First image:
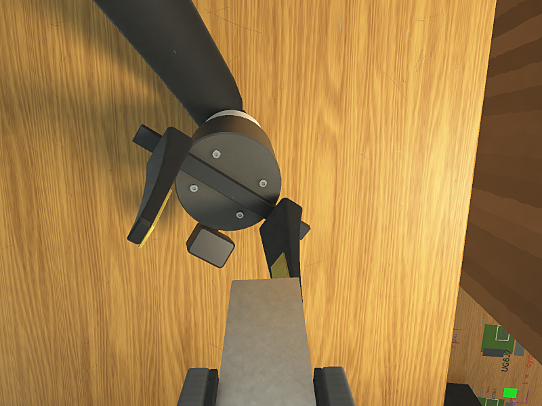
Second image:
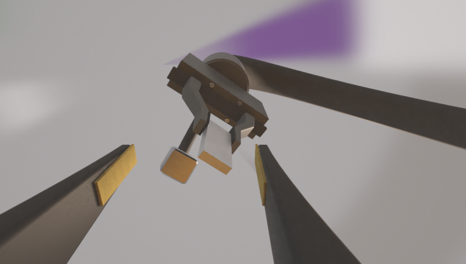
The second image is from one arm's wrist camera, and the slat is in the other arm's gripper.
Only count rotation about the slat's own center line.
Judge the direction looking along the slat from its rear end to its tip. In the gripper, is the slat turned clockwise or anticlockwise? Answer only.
anticlockwise
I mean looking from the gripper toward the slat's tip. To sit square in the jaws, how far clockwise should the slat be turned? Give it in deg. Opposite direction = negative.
+3
